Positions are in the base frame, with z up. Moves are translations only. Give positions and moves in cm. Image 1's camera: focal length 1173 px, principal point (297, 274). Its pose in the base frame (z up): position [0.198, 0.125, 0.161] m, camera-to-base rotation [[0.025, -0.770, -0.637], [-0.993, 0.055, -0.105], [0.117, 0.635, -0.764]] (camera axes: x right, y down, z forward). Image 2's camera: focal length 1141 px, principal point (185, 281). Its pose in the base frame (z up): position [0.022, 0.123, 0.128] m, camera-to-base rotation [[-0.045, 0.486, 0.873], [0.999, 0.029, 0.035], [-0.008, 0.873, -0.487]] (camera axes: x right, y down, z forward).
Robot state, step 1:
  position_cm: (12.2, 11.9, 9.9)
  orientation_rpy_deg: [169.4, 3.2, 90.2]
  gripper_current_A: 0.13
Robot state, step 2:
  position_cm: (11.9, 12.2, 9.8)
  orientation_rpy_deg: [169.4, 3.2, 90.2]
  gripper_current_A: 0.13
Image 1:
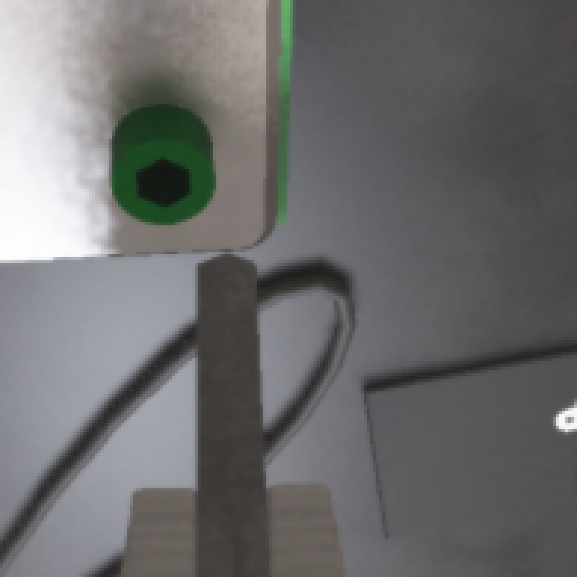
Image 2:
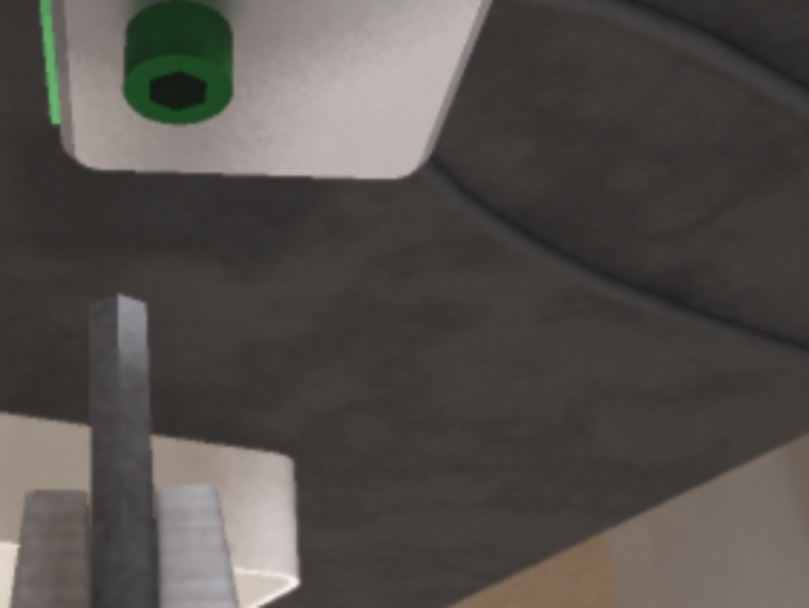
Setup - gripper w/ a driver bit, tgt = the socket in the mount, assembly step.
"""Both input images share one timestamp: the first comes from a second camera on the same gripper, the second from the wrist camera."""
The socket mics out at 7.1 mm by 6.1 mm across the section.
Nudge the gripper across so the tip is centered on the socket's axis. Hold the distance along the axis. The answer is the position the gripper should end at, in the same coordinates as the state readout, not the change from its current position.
(11.3, 12.8, 9.8)
